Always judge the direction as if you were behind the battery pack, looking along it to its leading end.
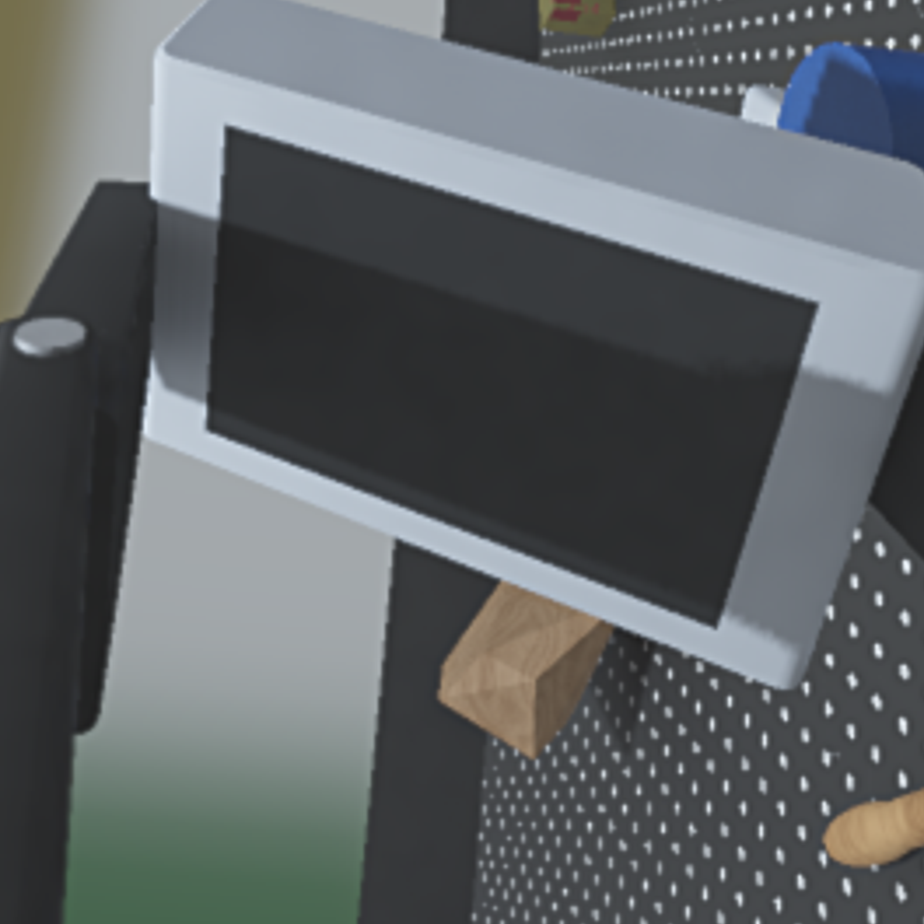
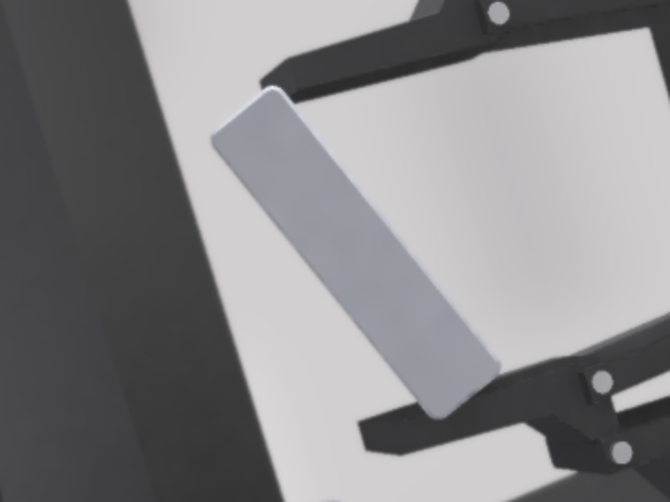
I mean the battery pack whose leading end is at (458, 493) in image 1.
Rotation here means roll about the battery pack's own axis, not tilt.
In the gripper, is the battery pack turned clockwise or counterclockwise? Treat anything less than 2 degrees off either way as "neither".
clockwise
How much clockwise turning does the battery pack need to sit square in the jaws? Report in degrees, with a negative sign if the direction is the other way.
-23
